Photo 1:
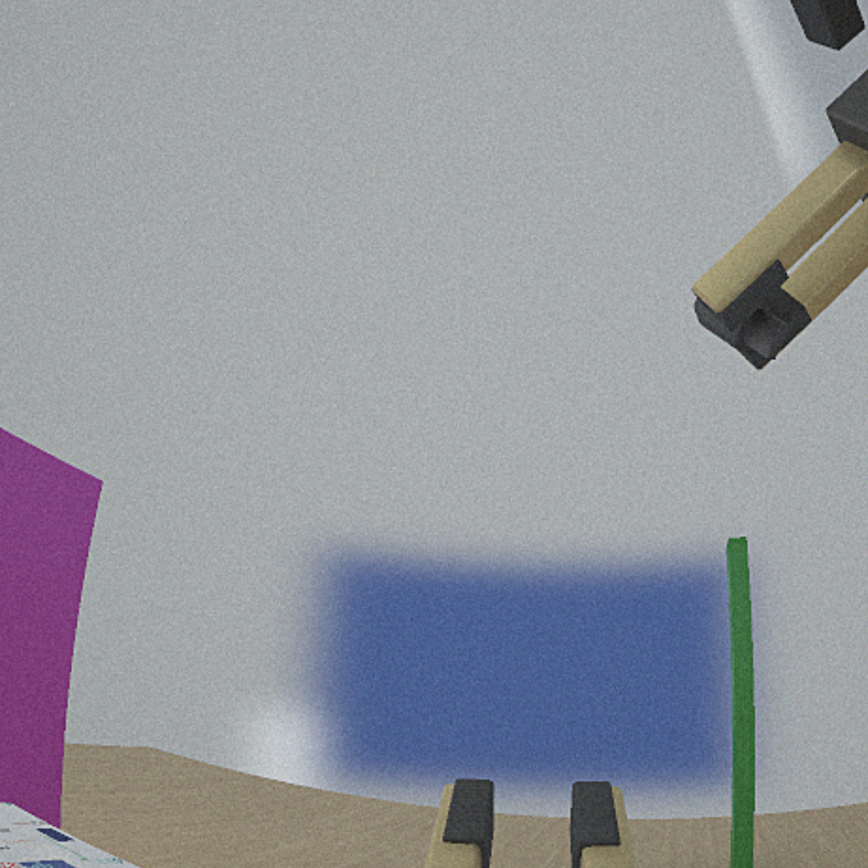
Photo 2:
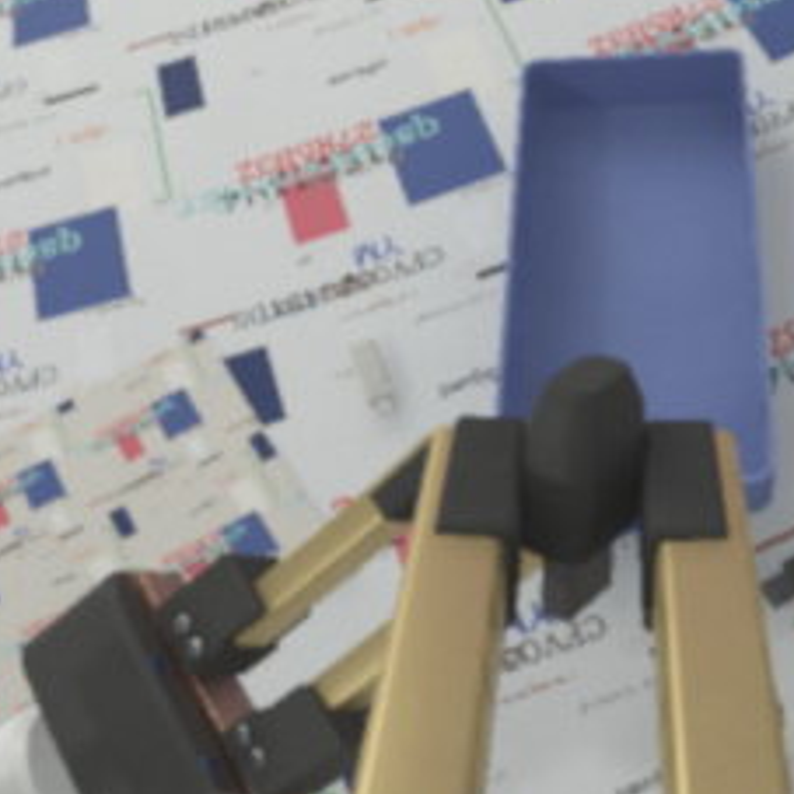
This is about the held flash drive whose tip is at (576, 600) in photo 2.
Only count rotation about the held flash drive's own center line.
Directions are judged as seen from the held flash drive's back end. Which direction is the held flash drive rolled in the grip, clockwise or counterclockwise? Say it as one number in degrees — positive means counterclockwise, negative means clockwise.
-29.6
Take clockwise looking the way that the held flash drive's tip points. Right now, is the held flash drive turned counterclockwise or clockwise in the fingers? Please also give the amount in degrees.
Clockwise, 29.6°
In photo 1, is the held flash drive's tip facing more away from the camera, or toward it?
Toward
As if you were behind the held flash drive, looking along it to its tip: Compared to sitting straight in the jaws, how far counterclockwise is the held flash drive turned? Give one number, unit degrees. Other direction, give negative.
-29.6
